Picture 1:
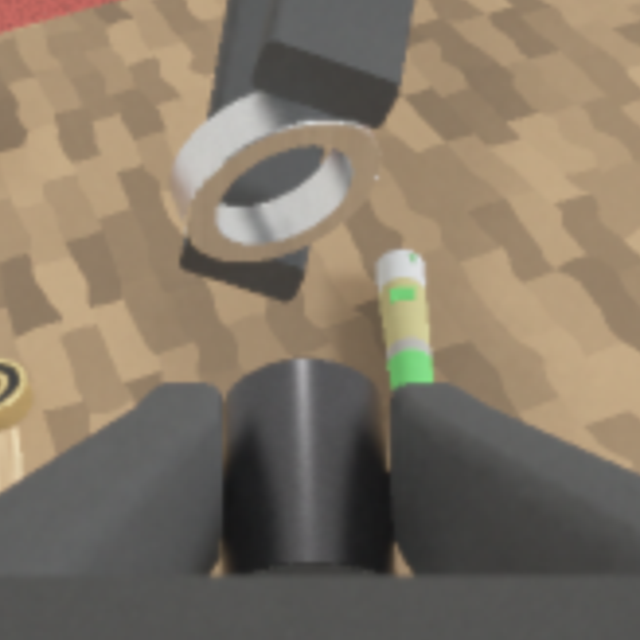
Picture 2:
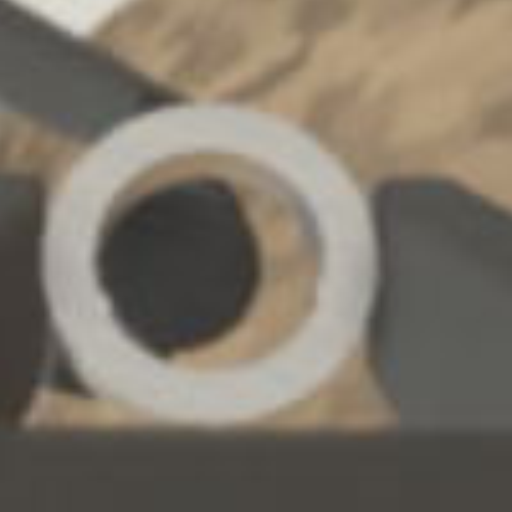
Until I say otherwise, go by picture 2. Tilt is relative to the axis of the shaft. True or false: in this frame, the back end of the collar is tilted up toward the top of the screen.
True
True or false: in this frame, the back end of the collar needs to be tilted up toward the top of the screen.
False
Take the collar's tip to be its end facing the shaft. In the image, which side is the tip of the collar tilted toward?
Right
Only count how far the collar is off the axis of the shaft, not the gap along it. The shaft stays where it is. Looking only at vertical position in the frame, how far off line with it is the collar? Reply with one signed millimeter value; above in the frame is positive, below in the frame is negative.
+1.8 mm
